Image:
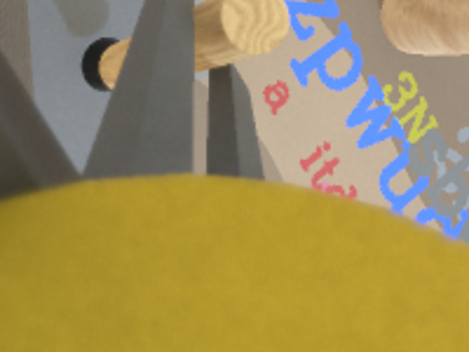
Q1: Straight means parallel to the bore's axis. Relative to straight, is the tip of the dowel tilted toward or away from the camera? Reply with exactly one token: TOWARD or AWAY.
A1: AWAY
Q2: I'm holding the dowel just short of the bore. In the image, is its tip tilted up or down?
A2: Down
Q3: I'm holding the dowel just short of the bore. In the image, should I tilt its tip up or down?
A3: Up
